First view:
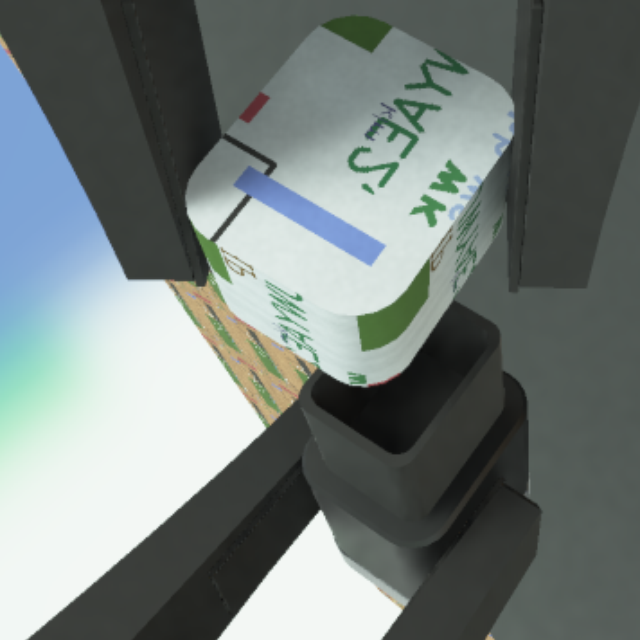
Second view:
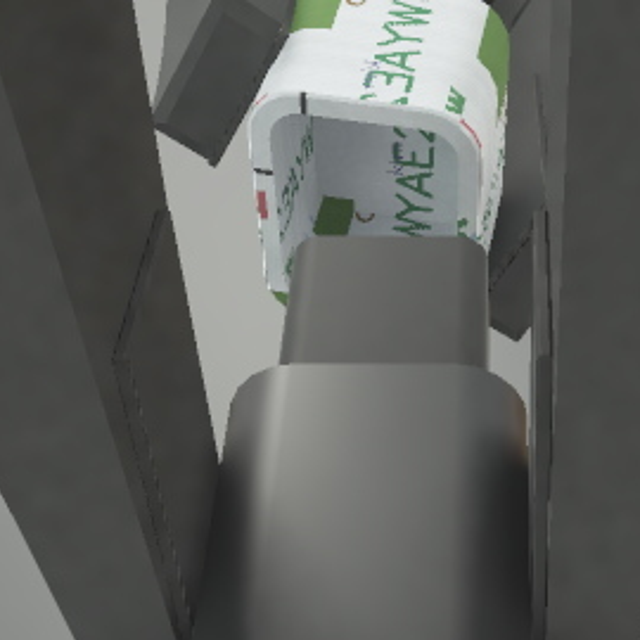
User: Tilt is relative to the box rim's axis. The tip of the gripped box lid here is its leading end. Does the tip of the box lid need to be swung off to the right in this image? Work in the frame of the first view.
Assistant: Yes.
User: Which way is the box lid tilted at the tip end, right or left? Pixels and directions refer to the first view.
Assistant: Left
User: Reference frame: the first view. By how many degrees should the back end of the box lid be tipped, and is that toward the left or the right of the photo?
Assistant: 3.1°, toward the left.
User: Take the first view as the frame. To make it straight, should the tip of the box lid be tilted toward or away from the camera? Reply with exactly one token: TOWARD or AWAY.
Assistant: TOWARD
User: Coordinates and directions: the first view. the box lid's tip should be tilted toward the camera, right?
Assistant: yes
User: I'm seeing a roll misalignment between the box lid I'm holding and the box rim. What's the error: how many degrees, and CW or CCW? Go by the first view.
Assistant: 2.9° CCW
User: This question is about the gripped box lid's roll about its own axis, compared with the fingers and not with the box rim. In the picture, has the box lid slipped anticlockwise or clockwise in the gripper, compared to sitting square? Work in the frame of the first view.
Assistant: clockwise
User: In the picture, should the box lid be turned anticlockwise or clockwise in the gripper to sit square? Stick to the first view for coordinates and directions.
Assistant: anticlockwise
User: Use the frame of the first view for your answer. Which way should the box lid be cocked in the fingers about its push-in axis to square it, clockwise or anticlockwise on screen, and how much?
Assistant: anticlockwise, 31.0°
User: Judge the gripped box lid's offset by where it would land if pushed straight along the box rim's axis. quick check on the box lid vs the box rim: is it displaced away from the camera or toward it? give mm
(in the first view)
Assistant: away from the camera, 4.4 mm
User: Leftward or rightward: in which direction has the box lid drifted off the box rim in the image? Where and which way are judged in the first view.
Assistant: Leftward
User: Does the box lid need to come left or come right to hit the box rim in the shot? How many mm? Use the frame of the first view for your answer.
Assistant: Right, 0.8 mm
